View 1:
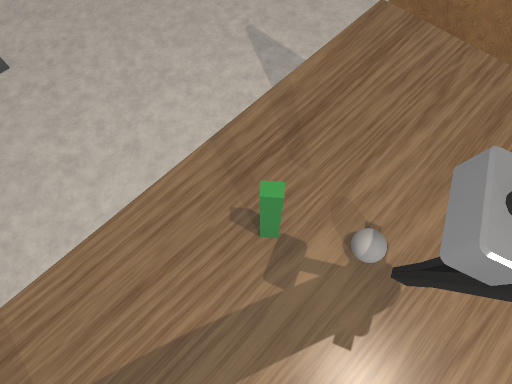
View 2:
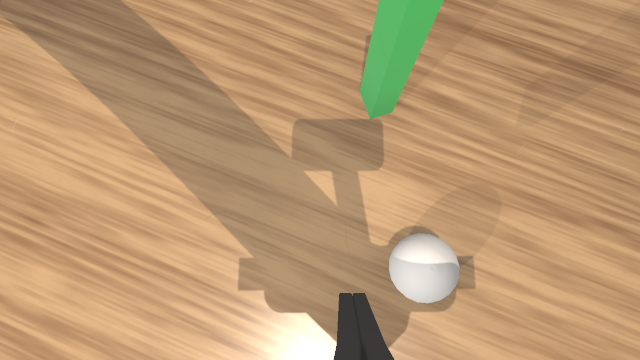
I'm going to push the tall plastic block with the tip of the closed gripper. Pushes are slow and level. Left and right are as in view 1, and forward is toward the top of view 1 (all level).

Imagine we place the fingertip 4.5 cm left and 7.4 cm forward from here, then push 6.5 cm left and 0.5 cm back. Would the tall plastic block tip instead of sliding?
Yes.
